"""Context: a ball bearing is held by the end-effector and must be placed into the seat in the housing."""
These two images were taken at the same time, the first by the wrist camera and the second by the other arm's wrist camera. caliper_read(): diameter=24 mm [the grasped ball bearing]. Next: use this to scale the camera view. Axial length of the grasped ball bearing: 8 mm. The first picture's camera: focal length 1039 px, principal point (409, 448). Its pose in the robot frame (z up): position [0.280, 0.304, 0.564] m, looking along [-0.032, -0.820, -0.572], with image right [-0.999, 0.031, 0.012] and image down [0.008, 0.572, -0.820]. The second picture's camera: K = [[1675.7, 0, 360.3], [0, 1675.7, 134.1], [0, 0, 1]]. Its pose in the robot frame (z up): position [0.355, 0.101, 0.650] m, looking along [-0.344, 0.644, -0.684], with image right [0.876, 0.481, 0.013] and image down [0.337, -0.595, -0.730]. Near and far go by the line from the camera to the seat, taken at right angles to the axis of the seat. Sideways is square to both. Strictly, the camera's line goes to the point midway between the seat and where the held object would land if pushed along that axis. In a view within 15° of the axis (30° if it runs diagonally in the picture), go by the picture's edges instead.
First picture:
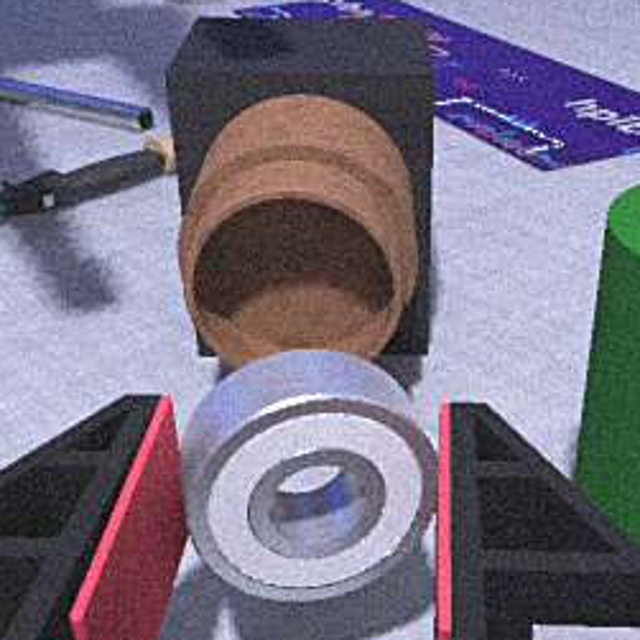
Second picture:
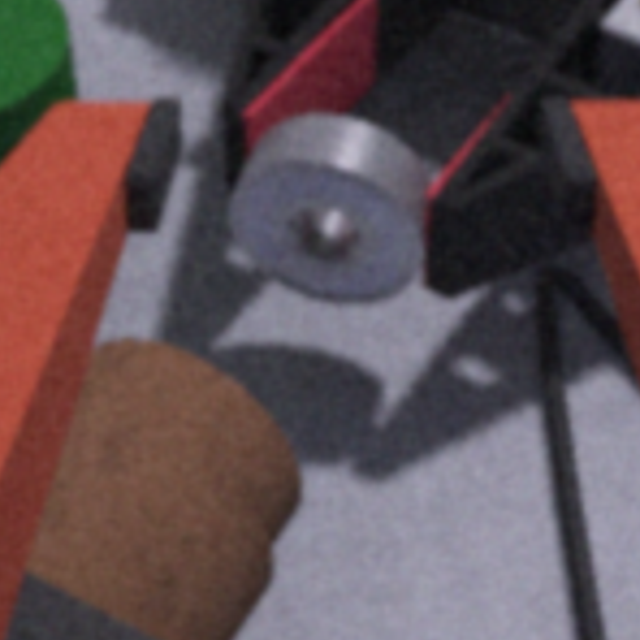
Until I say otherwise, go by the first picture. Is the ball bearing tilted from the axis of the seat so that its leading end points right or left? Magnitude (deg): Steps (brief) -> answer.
Leading end at (301, 455)
10 mm back along its center line: (321, 517)
If it were straight, that would be at (295, 519)
The difference has a component of 25.7 px right
At about 11.0 px/mm, that's 25.7 / 11.0 = 2.3 mm
Its tail end leans asin(2.3 / 10) = 13° that way, so its leading end points left
So: Left, 13°
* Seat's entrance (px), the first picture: (294, 294)
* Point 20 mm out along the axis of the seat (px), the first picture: (283, 377)
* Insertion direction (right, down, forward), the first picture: [-0.03, -0.57, 0.82]
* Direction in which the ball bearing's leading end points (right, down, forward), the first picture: [-0.27, -0.56, 0.79]
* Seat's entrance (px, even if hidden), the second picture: (192, 432)
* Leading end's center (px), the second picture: (325, 235)
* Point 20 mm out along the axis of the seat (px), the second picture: (289, 307)
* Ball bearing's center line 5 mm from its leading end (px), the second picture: (336, 206)
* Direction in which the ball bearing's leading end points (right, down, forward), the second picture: [-0.26, 0.65, -0.71]
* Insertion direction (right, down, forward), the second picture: [-0.48, 0.59, -0.64]
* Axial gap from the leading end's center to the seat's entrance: 32.8 mm
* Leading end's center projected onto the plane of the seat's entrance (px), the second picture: (172, 430)
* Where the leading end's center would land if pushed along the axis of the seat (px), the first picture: (315, 304)
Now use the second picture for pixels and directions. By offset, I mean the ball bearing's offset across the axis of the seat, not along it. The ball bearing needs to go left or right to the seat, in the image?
Right
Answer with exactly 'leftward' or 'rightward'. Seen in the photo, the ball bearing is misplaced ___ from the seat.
leftward
